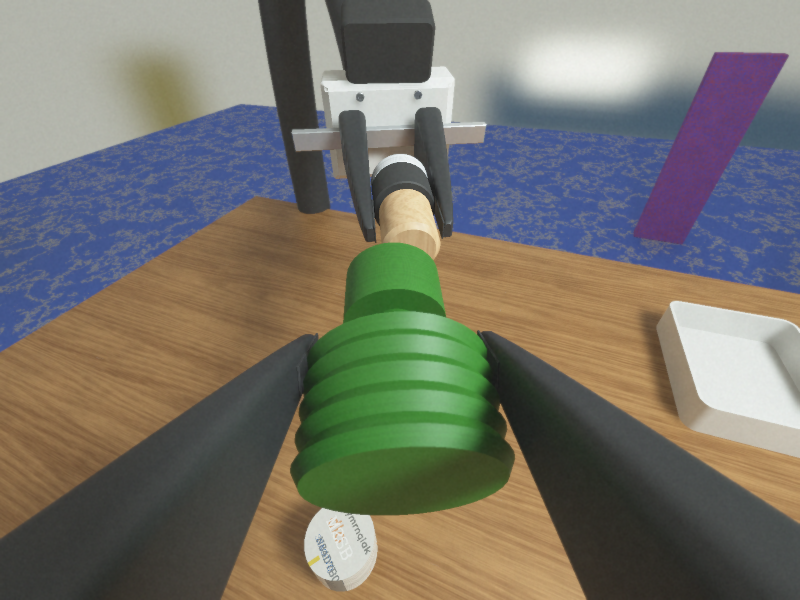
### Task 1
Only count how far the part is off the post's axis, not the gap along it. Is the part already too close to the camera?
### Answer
Yes
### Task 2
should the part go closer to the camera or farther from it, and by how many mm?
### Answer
farther from the camera, 3.7 mm
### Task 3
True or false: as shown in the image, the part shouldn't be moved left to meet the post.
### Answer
True
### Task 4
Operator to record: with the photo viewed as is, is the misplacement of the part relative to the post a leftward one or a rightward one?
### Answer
Leftward
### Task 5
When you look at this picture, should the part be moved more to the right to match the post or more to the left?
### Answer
right
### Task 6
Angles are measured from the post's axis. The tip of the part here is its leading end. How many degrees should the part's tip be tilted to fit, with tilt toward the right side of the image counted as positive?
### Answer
-2.1°
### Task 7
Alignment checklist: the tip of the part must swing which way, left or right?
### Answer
left
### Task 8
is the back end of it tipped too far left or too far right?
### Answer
left
